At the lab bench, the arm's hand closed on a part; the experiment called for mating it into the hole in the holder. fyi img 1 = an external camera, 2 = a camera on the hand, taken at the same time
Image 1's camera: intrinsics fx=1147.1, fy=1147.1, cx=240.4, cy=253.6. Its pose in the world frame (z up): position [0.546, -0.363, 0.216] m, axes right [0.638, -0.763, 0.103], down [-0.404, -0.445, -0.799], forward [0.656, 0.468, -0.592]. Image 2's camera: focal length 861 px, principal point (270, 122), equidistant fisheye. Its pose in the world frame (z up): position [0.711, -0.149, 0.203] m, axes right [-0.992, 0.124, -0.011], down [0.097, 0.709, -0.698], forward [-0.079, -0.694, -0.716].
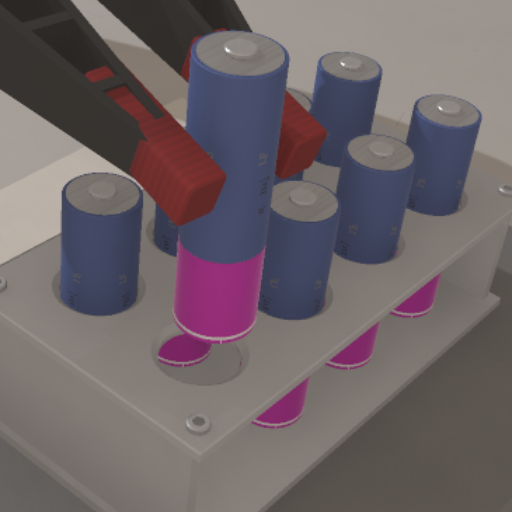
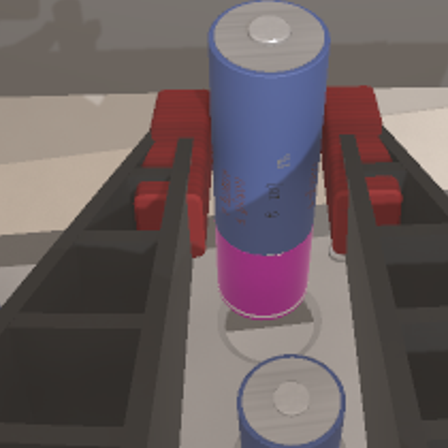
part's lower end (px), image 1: (214, 316)
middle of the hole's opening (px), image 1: (200, 351)
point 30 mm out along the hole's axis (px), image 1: (212, 244)
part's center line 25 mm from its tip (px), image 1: (223, 225)
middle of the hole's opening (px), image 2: (269, 320)
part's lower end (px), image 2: (262, 283)
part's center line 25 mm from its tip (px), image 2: (264, 206)
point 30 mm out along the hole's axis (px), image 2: (267, 236)
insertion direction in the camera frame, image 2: [0.01, 0.70, 0.72]
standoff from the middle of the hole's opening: 11.1 mm
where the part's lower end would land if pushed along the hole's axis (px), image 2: (263, 312)
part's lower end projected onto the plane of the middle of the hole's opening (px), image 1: (210, 354)
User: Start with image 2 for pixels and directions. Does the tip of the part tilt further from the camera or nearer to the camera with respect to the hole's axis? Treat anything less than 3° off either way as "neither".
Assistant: neither
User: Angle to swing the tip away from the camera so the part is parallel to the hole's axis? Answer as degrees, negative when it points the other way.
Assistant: 0.7
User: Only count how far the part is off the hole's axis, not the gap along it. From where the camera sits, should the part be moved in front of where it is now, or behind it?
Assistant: in front
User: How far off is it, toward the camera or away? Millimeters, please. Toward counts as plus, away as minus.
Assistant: -2.0 mm
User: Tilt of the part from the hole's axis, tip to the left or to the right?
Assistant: left
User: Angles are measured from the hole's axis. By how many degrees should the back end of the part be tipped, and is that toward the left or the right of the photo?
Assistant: 1.9°, toward the left.
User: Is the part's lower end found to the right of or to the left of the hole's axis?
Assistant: left
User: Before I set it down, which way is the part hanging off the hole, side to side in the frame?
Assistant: Left
